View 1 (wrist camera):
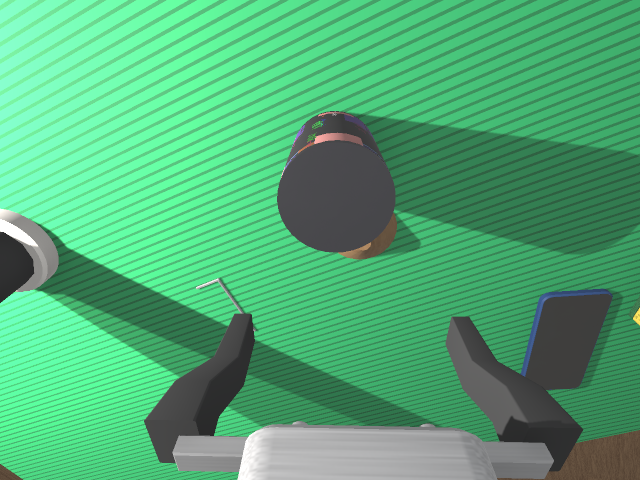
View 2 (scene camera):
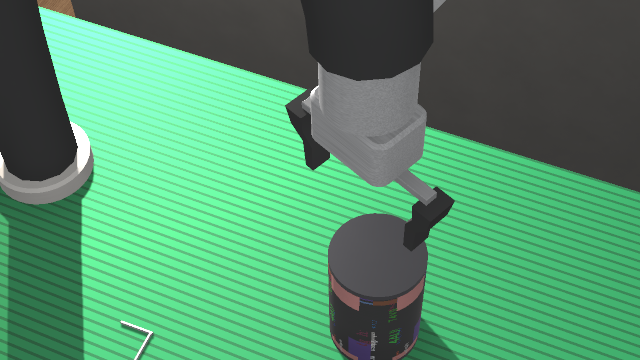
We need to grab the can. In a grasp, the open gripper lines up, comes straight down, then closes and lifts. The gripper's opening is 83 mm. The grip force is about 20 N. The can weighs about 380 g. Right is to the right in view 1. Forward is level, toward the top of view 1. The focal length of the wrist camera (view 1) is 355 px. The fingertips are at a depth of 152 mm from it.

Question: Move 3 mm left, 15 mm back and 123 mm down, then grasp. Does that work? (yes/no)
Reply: no

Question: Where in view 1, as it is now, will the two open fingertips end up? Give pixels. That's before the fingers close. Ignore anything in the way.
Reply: [282, 229] and [392, 229]

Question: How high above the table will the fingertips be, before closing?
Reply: 78 mm

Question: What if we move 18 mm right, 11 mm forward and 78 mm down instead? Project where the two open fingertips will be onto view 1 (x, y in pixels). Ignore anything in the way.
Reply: [306, 225] and [444, 226]

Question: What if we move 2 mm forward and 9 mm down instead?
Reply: [256, 309] and [442, 312]

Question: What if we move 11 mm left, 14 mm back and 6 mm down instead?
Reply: [234, 340] and [414, 342]

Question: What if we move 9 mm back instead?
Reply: [255, 343] and [444, 346]
